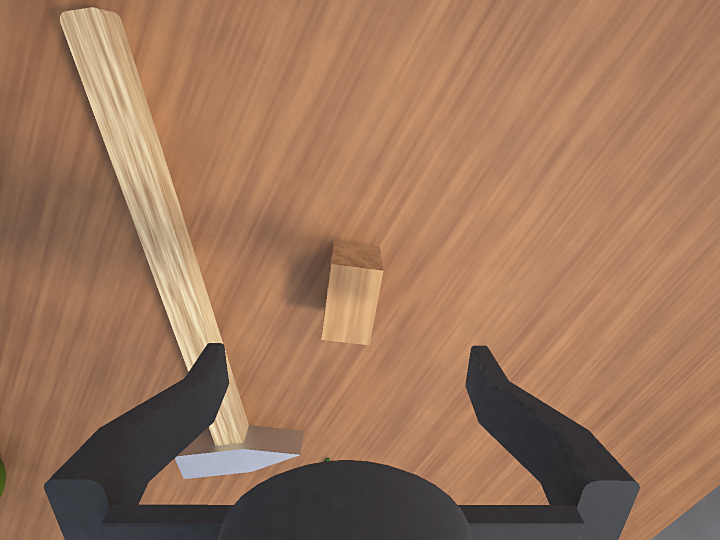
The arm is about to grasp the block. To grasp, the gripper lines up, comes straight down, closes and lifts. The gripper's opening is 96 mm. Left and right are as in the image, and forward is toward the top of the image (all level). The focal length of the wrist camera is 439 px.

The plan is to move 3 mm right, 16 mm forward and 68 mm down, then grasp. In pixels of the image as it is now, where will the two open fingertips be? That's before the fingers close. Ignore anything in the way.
(262, 259) and (445, 261)

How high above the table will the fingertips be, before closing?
22 mm

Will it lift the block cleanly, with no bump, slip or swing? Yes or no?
Yes

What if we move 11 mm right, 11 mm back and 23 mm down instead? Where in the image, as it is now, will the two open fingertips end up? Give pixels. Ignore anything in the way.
(268, 353) and (478, 355)

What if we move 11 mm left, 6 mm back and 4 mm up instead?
(199, 382) and (441, 384)

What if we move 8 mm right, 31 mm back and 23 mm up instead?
(242, 469) and (494, 470)

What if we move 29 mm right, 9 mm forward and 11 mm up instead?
(295, 363) and (555, 365)

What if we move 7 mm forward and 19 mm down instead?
(236, 324) and (458, 326)

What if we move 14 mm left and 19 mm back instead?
(199, 402) and (430, 404)

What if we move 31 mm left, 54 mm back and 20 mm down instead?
(187, 430) and (384, 431)

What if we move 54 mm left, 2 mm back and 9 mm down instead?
(103, 355) and (334, 357)
